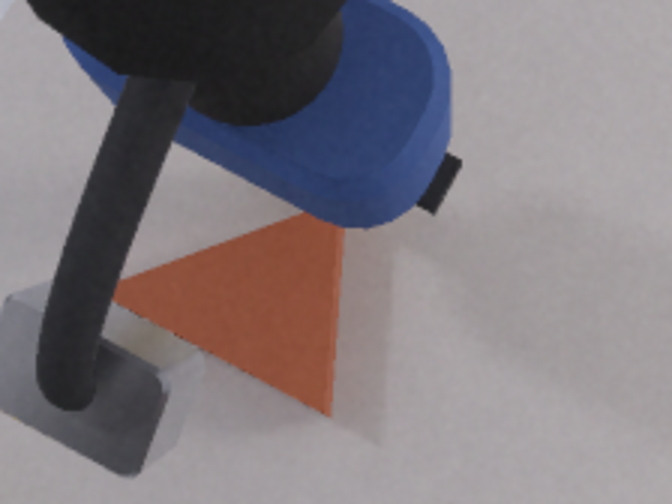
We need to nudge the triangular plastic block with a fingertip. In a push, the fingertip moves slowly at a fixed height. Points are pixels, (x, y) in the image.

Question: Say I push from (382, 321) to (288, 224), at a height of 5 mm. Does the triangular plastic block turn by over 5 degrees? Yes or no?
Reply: Yes
